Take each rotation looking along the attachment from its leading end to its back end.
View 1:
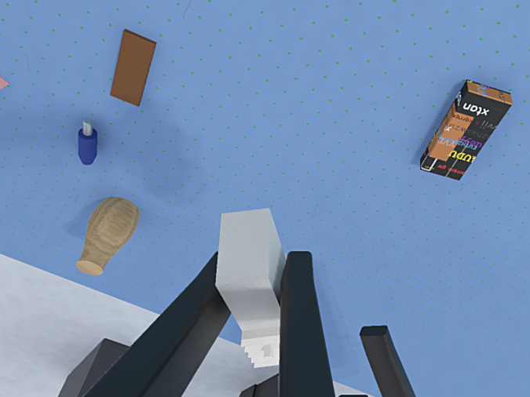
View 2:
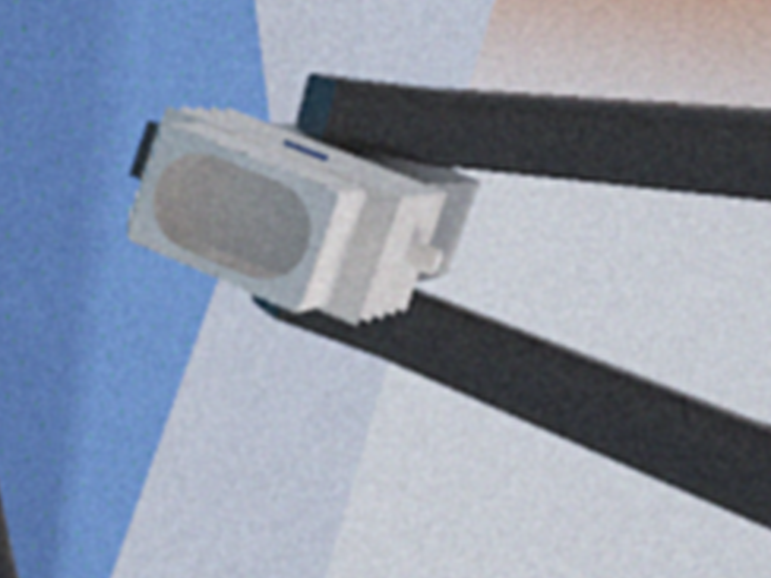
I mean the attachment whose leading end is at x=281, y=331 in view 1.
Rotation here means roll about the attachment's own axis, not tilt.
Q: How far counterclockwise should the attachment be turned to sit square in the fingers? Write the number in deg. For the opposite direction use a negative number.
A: 6
